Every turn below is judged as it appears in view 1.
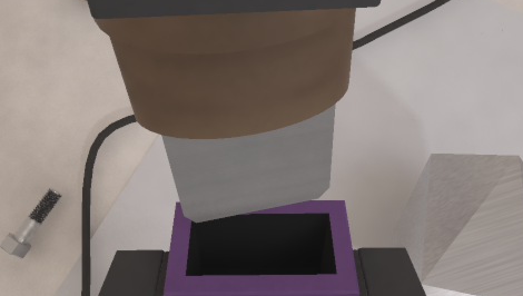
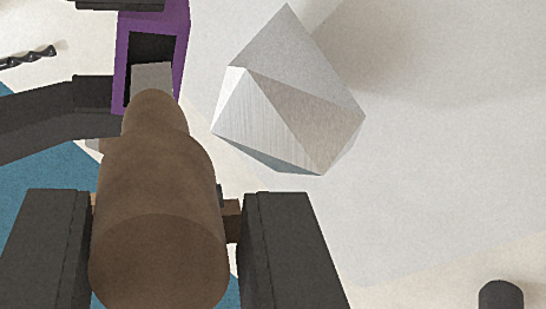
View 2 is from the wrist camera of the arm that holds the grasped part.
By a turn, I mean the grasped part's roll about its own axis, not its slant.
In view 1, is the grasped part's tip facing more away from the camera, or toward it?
away
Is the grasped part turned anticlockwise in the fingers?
yes
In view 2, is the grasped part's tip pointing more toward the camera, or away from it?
away
